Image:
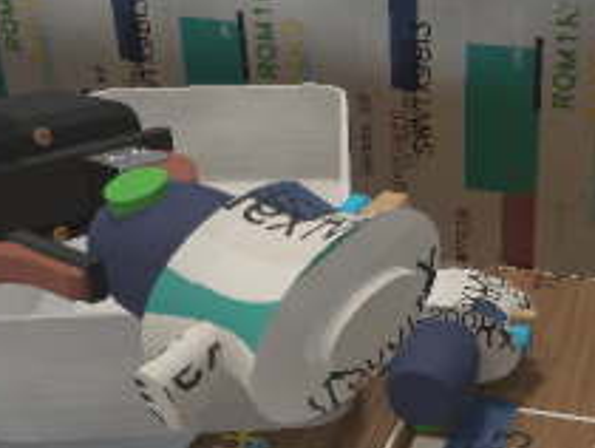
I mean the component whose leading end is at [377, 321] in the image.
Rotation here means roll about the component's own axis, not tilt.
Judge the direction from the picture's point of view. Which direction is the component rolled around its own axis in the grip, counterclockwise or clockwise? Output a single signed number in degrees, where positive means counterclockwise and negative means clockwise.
17
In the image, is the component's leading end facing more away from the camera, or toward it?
Toward
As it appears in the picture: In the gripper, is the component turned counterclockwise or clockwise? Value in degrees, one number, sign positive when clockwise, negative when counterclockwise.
-17
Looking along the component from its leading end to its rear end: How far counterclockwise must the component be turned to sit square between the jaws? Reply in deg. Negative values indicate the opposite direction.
-17
